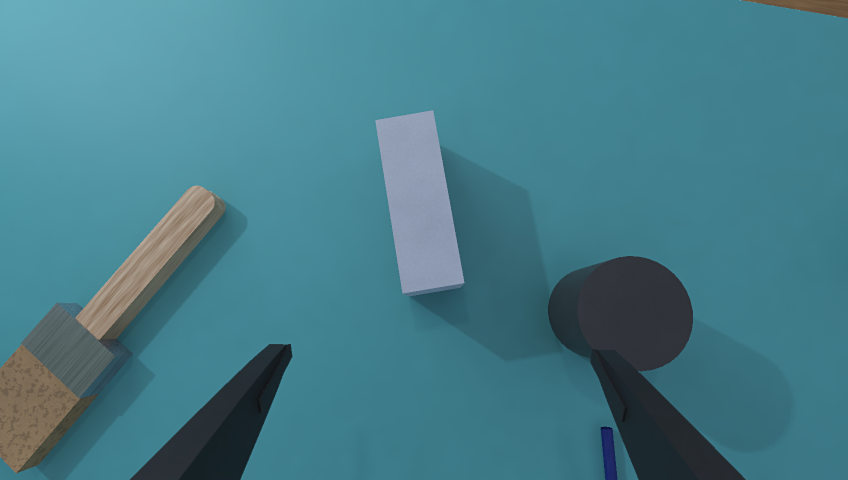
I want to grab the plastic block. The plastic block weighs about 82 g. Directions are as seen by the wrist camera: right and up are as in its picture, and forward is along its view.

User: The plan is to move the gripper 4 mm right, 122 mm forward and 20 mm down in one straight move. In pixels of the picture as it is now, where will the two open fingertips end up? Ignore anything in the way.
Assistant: (362, 331) and (518, 334)

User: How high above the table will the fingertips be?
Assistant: -27 mm

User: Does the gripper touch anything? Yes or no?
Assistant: Yes

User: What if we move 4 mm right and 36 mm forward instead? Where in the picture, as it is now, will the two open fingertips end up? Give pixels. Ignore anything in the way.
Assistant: (329, 327) and (565, 330)
